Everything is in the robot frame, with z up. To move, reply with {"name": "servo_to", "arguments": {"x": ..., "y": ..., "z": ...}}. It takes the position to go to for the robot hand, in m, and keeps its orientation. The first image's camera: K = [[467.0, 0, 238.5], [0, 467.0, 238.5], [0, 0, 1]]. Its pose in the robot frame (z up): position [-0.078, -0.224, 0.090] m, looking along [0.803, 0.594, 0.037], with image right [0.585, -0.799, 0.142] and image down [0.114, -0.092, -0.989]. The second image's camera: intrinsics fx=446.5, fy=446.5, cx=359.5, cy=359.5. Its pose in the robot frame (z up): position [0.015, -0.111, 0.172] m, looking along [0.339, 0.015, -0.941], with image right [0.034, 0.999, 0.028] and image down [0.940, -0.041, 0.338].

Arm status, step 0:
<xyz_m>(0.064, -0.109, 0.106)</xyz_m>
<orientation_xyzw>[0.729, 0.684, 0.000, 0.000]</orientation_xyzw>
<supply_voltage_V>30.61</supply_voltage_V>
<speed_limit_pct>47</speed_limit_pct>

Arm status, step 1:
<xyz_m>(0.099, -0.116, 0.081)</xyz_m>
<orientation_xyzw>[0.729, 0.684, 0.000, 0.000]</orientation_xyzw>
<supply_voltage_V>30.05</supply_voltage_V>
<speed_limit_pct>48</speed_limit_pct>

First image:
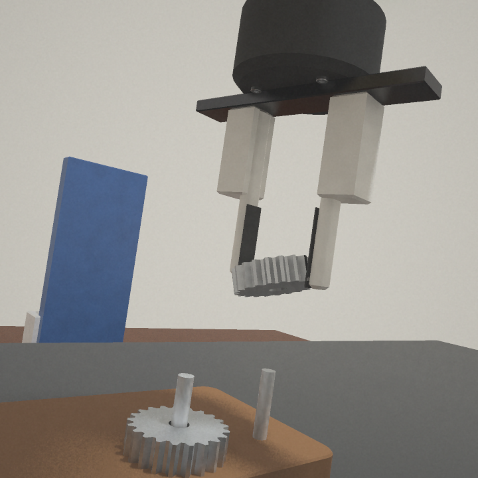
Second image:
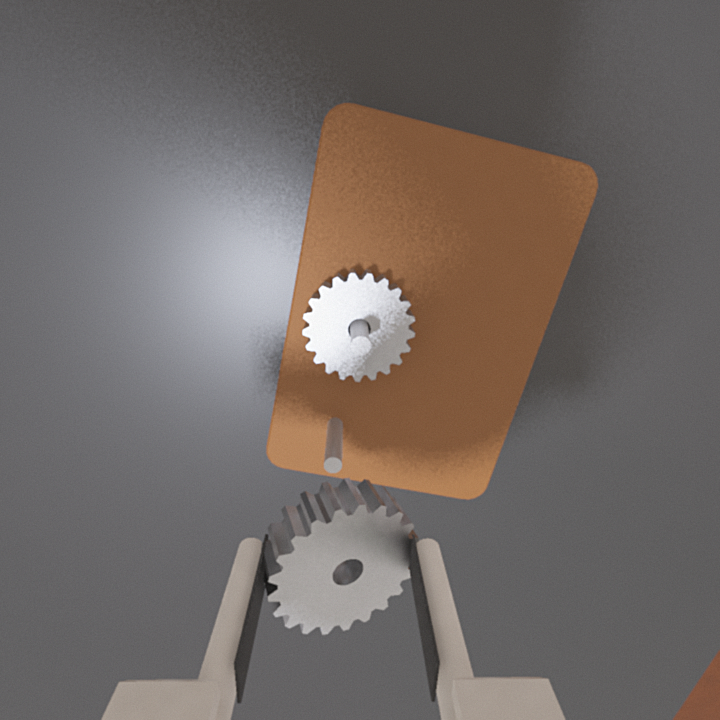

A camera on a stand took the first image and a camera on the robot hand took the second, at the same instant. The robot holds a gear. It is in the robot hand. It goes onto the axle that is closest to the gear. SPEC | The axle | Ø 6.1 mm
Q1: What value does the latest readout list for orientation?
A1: [0.729, 0.684, 0.000, 0.000]
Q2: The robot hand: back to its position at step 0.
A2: {"name": "servo_to", "arguments": {"x": 0.064, "y": -0.109, "z": 0.106}}
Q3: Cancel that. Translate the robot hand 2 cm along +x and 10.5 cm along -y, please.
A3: {"name": "servo_to", "arguments": {"x": 0.119, "y": -0.221, "z": 0.081}}
